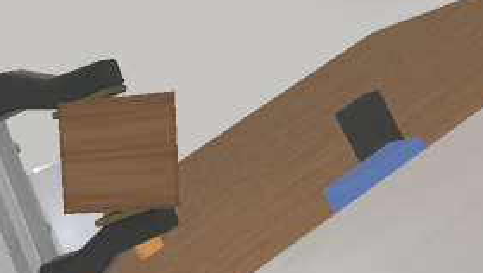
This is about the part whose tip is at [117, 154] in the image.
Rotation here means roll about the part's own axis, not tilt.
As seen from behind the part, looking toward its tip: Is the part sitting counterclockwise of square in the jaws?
Yes
